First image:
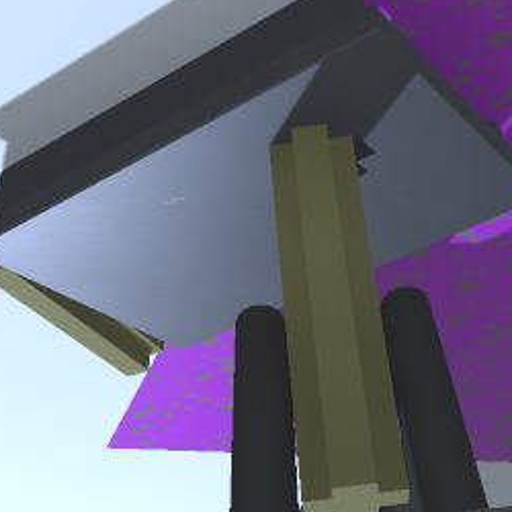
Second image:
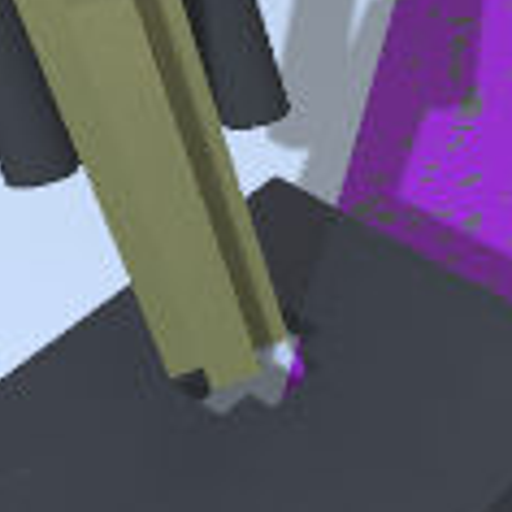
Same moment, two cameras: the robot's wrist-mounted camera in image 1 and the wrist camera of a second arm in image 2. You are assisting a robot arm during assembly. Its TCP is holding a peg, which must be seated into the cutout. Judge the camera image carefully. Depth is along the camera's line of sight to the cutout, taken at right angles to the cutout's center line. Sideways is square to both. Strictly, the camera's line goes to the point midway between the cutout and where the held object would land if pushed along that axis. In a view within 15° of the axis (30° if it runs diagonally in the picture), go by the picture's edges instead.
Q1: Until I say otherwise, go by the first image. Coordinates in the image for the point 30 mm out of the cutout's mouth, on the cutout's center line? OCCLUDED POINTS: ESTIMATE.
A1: (349, 337)
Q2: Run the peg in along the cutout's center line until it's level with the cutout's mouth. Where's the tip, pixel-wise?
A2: (311, 150)
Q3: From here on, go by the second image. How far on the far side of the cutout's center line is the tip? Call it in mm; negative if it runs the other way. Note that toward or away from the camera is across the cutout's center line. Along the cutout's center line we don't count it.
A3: +3.4
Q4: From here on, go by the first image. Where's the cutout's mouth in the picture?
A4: (325, 161)
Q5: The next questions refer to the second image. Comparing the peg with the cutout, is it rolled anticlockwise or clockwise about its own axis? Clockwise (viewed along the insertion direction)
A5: clockwise
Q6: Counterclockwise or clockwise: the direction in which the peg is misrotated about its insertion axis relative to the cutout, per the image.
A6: clockwise
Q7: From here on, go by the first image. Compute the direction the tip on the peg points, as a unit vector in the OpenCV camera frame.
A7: [-0.09, -0.76, 0.64]
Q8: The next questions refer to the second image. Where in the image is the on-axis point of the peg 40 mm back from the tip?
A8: (126, 69)
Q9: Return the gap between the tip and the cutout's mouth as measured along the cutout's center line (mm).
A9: 0.1 mm
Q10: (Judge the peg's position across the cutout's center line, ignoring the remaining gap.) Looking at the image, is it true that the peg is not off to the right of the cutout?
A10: Yes
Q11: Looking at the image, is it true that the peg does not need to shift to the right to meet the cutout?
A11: No
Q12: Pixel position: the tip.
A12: (225, 341)
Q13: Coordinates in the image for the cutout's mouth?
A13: (250, 357)
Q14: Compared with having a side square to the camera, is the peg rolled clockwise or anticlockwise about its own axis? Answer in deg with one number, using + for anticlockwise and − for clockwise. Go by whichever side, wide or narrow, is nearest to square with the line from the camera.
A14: -2
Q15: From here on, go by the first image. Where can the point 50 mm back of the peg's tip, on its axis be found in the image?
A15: (353, 480)
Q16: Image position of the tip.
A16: (311, 150)
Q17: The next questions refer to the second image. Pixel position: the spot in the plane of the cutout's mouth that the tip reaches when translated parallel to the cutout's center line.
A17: (225, 342)
